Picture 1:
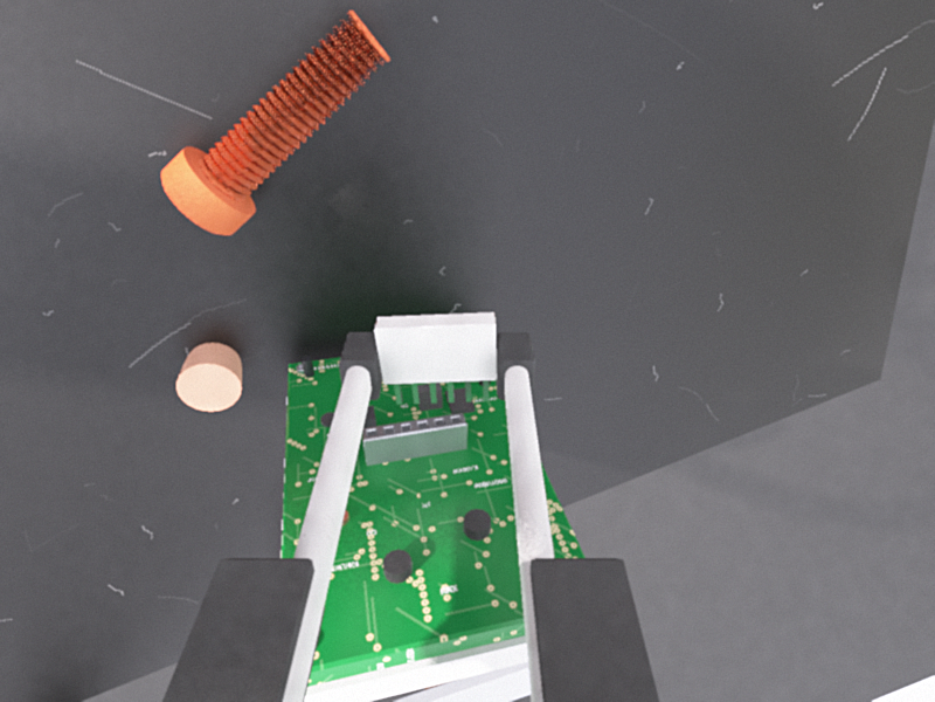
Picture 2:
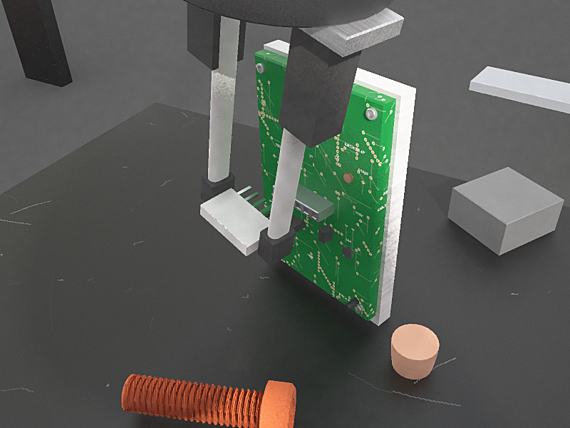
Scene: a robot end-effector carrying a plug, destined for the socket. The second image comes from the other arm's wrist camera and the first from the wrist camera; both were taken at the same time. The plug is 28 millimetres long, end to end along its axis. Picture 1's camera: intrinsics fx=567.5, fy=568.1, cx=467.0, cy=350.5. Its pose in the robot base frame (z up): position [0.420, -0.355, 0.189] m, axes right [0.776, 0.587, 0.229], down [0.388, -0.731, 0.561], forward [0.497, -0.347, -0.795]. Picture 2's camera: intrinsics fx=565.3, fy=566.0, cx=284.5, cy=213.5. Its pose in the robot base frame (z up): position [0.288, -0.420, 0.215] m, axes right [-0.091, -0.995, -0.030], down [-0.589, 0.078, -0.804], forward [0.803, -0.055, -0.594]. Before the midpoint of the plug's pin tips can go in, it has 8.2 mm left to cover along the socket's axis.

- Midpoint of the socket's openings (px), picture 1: [414, 425]
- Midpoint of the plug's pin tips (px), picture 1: [442, 400]
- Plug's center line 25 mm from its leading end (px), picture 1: [436, 329]
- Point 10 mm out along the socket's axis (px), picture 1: [412, 400]
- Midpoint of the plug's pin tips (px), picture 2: [268, 202]
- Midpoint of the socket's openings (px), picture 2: [294, 203]
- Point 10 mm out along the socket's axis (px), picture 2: [278, 212]
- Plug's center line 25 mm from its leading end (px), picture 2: [227, 227]
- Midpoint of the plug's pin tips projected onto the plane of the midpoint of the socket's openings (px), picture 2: [281, 195]
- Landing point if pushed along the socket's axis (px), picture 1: [443, 421]
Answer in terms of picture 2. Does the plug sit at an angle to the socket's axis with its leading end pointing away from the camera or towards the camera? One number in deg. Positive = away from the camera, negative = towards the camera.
2
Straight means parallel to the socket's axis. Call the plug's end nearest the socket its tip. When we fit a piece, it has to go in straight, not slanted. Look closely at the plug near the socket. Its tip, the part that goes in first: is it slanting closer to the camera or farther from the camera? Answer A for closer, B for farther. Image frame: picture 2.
B
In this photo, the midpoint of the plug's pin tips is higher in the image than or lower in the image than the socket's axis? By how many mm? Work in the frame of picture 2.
Higher, 6.1 mm
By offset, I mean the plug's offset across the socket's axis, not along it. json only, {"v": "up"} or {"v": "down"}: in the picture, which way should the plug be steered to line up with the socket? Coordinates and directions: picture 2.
{"v": "down"}
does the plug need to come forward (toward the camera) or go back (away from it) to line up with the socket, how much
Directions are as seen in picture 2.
forward, 6.3 mm
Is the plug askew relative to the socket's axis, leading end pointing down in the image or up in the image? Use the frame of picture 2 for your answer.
Up
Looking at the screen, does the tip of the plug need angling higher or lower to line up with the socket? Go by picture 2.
Lower
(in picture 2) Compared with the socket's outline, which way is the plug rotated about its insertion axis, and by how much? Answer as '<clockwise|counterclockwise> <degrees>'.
clockwise 13
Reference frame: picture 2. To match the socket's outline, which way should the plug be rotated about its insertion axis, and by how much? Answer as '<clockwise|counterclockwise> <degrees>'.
counterclockwise 13
